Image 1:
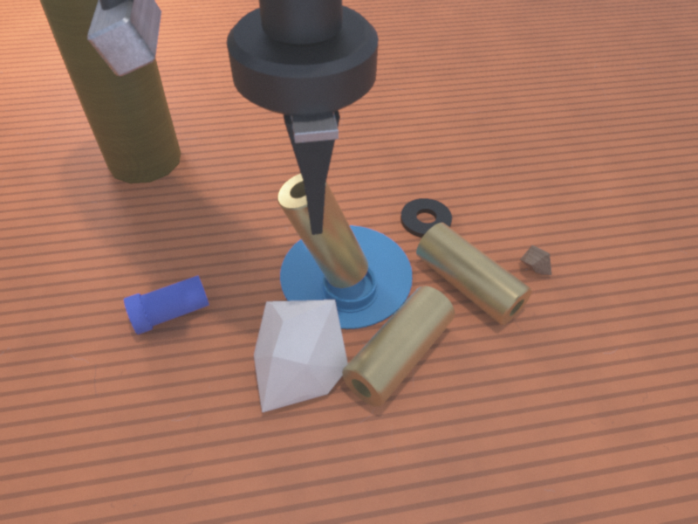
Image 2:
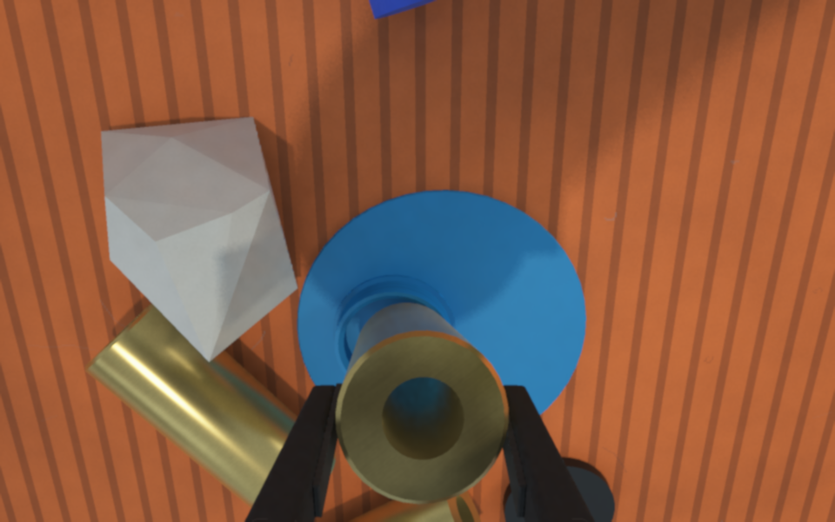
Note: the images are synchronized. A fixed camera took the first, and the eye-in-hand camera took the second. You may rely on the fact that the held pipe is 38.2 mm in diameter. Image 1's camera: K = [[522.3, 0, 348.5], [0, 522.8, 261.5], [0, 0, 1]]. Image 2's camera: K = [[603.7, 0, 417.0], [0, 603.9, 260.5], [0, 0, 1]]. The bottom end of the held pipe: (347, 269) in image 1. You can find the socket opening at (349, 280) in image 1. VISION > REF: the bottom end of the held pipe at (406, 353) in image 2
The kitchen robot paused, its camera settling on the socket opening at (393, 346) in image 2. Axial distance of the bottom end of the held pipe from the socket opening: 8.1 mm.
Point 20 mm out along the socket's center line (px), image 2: (391, 373)
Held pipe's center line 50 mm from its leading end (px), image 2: (412, 378)
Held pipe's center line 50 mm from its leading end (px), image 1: (325, 231)
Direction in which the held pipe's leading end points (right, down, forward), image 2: [-0.06, 0.01, 1.00]

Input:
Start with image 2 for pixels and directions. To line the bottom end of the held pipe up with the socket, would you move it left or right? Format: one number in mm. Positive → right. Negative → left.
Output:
-5.0

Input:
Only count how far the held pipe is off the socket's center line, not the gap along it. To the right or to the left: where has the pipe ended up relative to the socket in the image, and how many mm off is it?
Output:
To the right, 5.0 mm

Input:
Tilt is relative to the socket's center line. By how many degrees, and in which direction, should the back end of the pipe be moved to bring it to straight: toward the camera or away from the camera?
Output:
21°, away from the camera

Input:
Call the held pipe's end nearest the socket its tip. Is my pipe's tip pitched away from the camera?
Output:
Yes.
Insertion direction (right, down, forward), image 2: [0.00, -0.34, 0.94]
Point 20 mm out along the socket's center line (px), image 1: (350, 265)

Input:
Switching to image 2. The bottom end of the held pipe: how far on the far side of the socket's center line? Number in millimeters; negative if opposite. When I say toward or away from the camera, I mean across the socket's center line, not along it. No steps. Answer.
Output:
-1.8

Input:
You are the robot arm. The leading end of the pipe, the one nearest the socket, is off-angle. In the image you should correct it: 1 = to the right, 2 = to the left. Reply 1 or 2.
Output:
1
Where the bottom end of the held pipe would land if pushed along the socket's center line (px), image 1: (347, 275)
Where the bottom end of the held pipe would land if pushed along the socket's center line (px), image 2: (406, 343)
